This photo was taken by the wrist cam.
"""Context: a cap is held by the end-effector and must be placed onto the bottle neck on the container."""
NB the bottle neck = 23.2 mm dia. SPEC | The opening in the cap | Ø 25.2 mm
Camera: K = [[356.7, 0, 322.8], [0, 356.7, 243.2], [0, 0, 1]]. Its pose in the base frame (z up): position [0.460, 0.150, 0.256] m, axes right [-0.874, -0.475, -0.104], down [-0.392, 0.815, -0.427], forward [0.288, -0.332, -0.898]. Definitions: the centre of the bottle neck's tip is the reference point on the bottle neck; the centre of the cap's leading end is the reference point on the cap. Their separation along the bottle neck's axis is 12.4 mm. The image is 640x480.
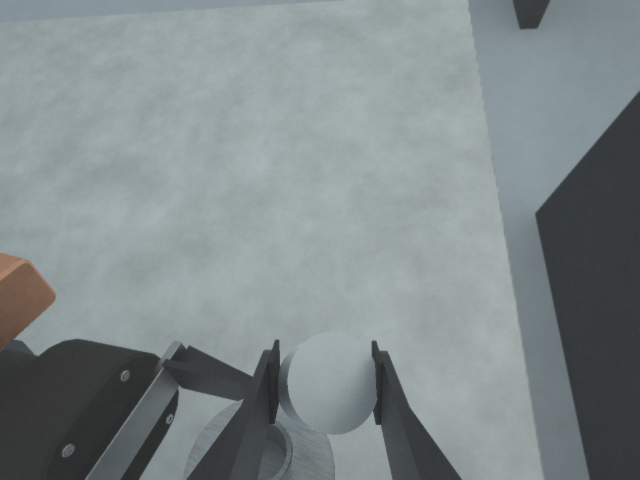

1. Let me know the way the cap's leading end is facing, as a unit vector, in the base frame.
[0.35, 0.15, -0.93]
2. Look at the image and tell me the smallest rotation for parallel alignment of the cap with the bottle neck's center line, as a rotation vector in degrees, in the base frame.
[13, 19, 8]
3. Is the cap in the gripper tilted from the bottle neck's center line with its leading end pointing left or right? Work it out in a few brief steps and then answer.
Leading end at (316, 383)
20 mm back along its center line: (333, 380)
If it were straight, that would be at (321, 355)
The difference has a component of 12.3 px right
At about 3.16 px/mm, that's 12.3 / 3.16 = 3.9 mm
Its back end leans asin(3.9 / 20) = 11° that way, so its leading end points left
Answer: Left
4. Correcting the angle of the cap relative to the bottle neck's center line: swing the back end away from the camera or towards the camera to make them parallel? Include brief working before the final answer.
Leading end at (316, 383)
20 mm back along its center line: (333, 380)
If it were straight, that would be at (321, 355)
The difference has a component of 21.8 px towards the camera
At about 3.01 px/mm, that's 21.8 / 3.01 = 7.2 mm
Its back end leans asin(7.2 / 20) = 21° that way, so its leading end points away from the camera
Answer: Away
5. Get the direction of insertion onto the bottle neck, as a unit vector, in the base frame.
[0.00, 0.39, -0.92]
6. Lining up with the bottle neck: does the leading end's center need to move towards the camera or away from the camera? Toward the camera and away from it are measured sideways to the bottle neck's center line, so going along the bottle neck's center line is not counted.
Towards
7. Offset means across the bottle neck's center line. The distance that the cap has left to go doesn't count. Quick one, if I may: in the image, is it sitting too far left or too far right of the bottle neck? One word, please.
right
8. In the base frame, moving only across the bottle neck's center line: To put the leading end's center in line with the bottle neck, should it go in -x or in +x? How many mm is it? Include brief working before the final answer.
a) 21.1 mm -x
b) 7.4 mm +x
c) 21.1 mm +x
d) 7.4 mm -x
Move right ≈ -18.8 mm, along [-0.87, -0.45, -0.19]
Move away from the camera ≈ -18.7 mm, along [0.48, -0.80, -0.34]
x: -18.8 × -0.87 + -18.7 × 0.48 = 7.4 mm
Answer: b
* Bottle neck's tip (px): (259, 450)
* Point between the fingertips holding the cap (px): (325, 368)
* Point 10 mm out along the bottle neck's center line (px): (257, 441)
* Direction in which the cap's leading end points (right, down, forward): [-0.28, 0.39, 0.88]
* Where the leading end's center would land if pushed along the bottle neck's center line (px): (314, 397)
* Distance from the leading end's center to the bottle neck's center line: 26.4 mm
